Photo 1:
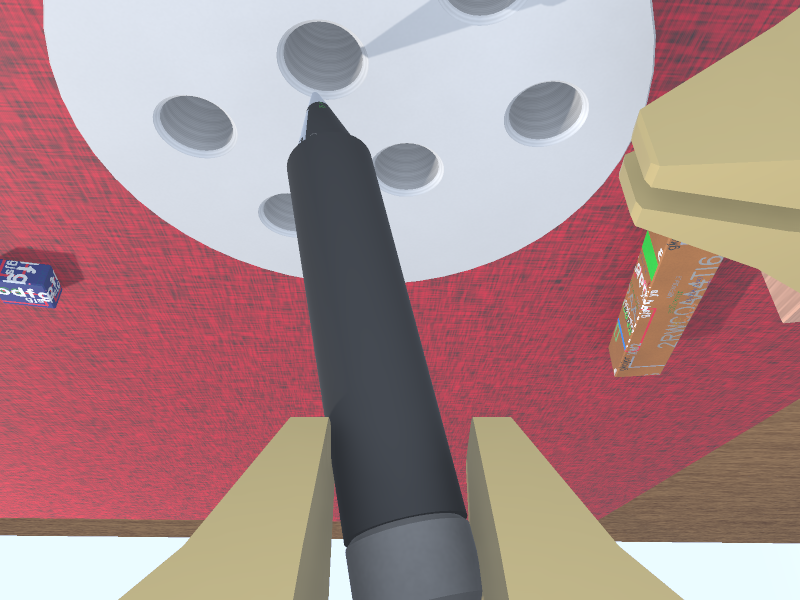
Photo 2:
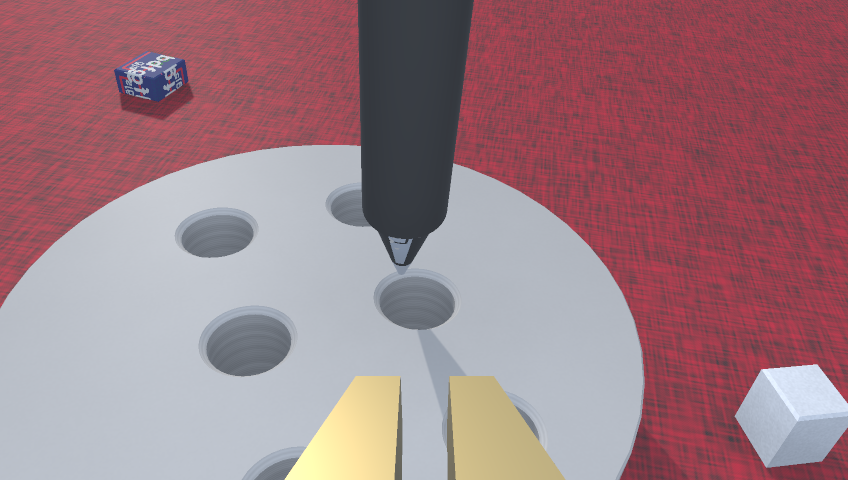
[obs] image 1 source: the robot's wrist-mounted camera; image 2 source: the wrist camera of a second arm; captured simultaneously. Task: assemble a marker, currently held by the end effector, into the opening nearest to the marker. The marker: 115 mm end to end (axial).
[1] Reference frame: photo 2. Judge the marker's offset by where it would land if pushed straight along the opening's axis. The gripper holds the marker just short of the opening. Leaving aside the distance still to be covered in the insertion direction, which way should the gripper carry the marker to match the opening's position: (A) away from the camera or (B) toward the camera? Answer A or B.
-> B
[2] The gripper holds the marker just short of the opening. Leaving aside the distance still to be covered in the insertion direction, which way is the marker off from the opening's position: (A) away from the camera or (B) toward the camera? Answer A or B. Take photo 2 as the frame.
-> A
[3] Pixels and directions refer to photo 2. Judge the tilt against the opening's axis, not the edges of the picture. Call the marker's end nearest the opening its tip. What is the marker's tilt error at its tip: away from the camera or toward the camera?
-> The tip is off by 12° away from the camera.
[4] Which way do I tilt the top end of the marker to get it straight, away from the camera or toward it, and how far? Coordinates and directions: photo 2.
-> Away from the camera, 12 degrees
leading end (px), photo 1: (315, 95)
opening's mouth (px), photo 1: (322, 62)
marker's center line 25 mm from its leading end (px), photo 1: (329, 166)
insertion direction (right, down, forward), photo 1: [0.00, -0.85, 0.53]
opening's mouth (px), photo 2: (417, 297)
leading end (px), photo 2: (401, 271)
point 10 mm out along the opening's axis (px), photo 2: (420, 268)
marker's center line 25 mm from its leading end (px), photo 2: (404, 205)
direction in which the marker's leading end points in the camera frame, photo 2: [-0.06, 0.63, 0.78]
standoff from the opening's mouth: 6 mm
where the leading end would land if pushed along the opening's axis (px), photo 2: (400, 290)
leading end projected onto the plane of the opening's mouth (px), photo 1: (316, 78)
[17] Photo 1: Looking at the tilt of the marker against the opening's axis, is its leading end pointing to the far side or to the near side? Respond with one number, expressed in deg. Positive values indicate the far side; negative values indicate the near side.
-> 4
